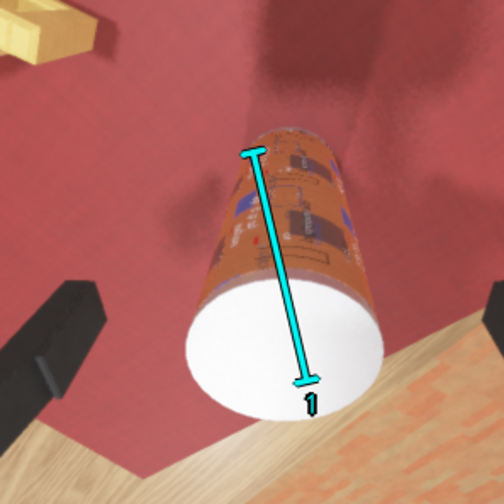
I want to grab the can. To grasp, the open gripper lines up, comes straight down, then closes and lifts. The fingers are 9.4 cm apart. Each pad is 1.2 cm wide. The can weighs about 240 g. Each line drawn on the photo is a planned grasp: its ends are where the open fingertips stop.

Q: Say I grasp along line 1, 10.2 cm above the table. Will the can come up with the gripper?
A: Yes
